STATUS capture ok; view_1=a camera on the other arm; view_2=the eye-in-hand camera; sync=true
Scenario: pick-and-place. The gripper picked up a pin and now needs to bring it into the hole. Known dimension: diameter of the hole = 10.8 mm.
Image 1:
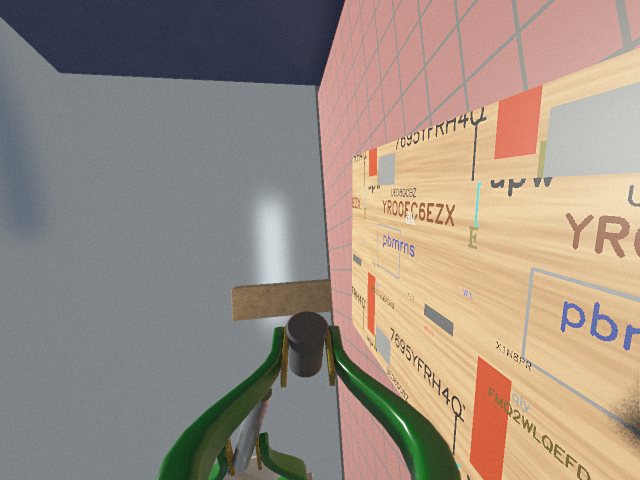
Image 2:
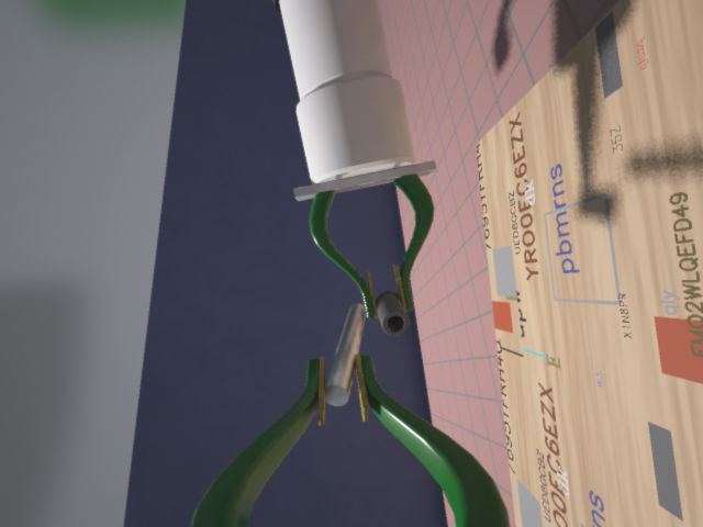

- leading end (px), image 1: (261, 391)
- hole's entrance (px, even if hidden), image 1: (305, 362)
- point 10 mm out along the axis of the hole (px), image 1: (304, 374)
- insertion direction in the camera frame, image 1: [0.06, -0.84, -0.53]
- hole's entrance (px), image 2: (395, 323)
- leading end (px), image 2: (358, 311)
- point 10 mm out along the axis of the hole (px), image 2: (399, 332)
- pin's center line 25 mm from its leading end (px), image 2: (352, 333)
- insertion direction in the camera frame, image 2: [-0.07, -0.32, 0.94]
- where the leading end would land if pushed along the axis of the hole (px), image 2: (357, 310)
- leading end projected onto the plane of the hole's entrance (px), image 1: (261, 389)
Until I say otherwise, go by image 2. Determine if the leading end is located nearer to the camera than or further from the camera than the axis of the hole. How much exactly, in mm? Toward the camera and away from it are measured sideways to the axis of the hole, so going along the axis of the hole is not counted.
16 mm nearer
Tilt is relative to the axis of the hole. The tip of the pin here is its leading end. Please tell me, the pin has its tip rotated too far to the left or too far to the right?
Too far to the right.
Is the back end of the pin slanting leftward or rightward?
It slants leftward.
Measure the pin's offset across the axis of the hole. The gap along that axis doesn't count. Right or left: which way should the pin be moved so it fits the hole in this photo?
right
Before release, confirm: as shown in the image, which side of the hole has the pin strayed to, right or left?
Left
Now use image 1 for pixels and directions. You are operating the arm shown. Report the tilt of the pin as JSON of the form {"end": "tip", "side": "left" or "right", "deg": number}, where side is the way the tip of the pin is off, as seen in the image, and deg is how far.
{"end": "tip", "side": "right", "deg": 12.3}
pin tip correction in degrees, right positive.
-12.3
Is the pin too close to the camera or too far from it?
Too close
